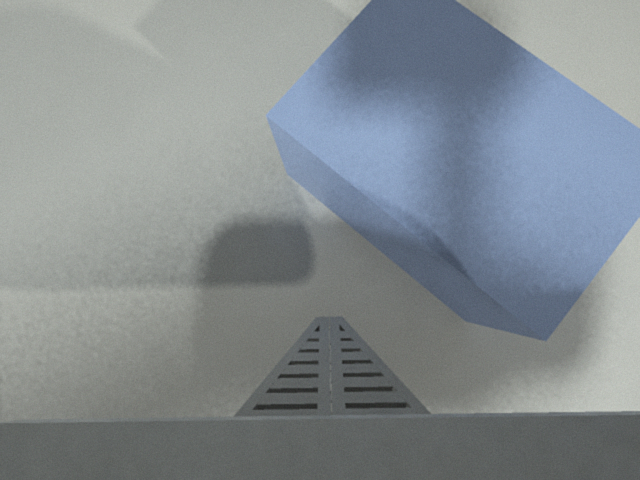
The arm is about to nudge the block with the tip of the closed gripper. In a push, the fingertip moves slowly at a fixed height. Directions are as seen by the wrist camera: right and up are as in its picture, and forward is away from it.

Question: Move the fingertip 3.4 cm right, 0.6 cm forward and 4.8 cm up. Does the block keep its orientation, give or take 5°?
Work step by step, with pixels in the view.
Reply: The push goes from (329, 325) to (424, 187).
In the view, it goes mostly up.
The center of mass is at (439, 168). Projected to the push's height, it's at (436, 172).
The push's line passes through the center of mass.
Pushing up, through the center of mass, slides it with almost no turn.
Answer: Yes

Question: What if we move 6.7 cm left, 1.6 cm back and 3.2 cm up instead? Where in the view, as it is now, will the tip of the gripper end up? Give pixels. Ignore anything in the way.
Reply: (103, 230)

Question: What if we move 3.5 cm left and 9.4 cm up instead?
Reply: (227, 50)

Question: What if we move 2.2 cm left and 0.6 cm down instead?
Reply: (266, 343)
